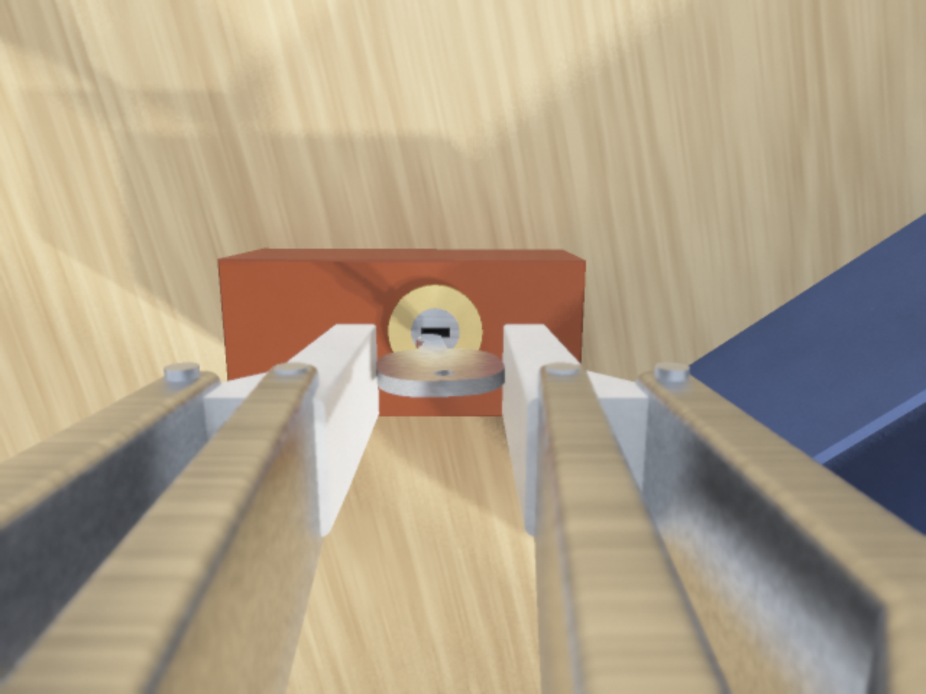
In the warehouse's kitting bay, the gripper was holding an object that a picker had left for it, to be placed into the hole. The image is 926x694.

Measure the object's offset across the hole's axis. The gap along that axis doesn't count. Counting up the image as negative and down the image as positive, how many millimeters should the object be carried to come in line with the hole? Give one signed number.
-1.0 mm
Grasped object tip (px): (426, 337)
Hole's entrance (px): (435, 332)
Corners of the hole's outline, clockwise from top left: (421, 327), (449, 327), (449, 337), (421, 337)
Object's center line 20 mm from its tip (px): (433, 356)
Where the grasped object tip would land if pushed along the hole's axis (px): (426, 336)
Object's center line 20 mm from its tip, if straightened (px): (421, 356)
